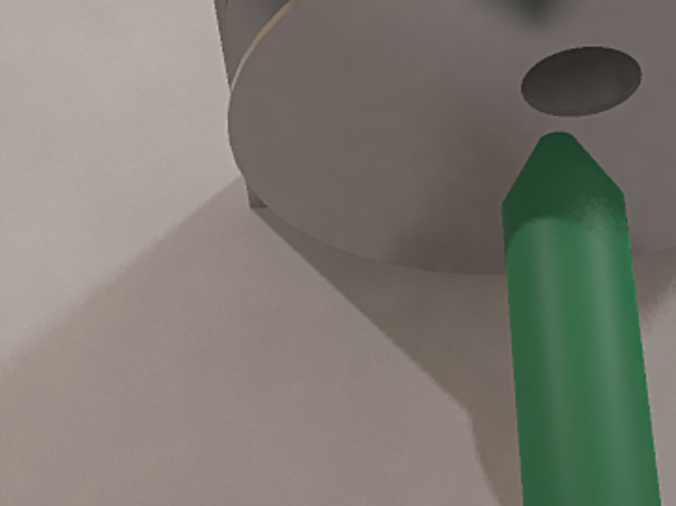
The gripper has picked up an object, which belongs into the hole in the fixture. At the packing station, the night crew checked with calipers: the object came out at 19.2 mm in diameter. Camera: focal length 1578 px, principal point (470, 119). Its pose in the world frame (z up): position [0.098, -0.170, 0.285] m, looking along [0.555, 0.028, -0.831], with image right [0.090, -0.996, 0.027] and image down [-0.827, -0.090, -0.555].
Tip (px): (556, 141)
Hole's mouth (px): (581, 82)
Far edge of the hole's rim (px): (586, 115)
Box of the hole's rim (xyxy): [521, 46, 641, 116]
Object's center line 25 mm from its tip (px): (570, 283)
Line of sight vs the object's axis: 60 deg
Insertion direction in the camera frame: [-0.09, -0.83, 0.55]
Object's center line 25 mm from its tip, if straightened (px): (577, 280)
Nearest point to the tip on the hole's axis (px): (591, 146)
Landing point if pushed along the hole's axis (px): (547, 76)
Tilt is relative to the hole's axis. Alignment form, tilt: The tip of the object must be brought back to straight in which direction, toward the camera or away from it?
The tip must be brought back 2° away from the camera.
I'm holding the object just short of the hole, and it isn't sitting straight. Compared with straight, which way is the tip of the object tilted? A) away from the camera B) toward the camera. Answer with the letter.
B
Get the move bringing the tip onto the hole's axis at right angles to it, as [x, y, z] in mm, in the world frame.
[1.1, -5.7, -2.4]
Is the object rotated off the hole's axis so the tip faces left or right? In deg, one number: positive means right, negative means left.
3
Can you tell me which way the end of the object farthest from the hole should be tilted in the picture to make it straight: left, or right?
Right
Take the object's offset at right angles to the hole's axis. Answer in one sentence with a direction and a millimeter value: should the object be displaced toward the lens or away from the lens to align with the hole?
It should be displaced 3.3 mm away from the lens.
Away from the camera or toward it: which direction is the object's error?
Toward the camera.
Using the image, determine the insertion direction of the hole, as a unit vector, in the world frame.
[0.98, 0.18, 0.00]
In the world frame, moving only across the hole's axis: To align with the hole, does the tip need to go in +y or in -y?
-y
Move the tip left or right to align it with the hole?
Right
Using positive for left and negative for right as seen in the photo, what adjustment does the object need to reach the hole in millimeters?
-5.4 mm
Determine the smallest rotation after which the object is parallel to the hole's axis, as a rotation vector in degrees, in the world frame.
[0, 2, 2]
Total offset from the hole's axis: 6.3 mm
